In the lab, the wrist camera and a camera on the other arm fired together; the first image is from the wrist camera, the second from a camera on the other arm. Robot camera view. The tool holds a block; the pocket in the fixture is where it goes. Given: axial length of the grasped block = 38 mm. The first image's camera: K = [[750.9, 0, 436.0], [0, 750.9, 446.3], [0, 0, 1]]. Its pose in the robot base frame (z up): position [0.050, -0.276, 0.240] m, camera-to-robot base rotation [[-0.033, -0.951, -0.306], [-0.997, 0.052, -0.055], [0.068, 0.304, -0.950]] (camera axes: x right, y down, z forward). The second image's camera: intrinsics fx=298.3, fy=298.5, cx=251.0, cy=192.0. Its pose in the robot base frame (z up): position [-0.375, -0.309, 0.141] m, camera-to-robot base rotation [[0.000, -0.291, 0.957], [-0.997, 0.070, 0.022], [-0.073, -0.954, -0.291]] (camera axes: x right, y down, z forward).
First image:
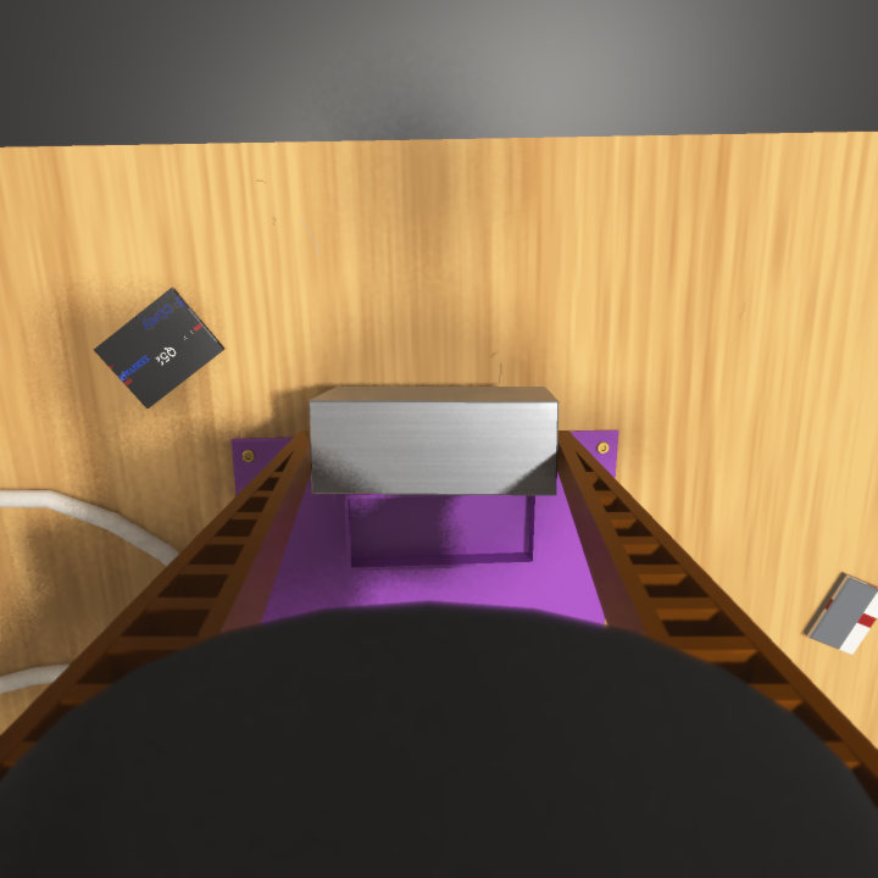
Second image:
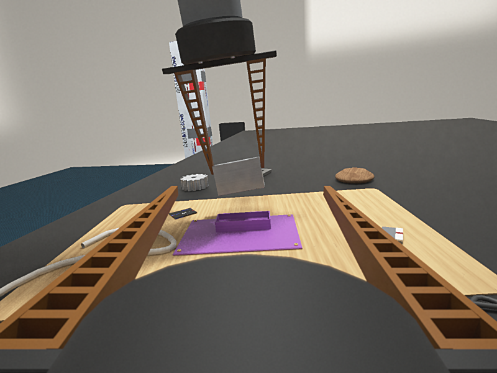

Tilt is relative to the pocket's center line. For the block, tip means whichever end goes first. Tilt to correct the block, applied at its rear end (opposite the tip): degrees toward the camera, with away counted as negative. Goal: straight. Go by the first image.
-9°

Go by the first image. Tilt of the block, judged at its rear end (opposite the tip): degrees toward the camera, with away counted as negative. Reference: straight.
9°

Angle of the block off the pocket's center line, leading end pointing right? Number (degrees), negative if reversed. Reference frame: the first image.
5

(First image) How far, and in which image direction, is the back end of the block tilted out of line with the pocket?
5° to the left

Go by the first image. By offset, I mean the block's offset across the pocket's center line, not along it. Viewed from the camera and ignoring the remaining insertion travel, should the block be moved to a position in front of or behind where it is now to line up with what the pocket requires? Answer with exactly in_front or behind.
behind

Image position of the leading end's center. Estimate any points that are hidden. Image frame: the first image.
x=440, y=425

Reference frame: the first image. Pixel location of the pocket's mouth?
x=442, y=531

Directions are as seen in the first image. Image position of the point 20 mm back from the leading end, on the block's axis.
x=436, y=436

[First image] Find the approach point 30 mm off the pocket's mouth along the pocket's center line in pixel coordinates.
x=450, y=573

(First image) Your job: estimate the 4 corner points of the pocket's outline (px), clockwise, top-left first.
x=348, y=499, x=535, y=493, x=532, y=561, x=351, y=567

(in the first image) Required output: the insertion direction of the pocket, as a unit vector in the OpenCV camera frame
[-0.07, -0.30, 0.95]

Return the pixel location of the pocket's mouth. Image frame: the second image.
x=243, y=216

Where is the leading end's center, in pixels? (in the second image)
x=242, y=190

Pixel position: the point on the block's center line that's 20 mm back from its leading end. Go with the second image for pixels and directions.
x=239, y=175

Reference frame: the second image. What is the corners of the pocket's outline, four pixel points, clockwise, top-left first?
x=218, y=214, x=268, y=211, x=269, y=218, x=215, y=221

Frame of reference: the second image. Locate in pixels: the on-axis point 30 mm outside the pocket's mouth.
x=240, y=191

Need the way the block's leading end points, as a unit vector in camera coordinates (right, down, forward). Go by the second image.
[0.19, 0.97, 0.15]

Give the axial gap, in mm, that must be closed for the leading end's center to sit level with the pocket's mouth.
19.2 mm

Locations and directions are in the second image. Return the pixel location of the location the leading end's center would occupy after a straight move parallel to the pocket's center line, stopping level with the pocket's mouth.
x=243, y=204

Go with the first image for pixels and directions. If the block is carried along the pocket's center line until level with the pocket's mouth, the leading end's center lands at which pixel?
x=436, y=408
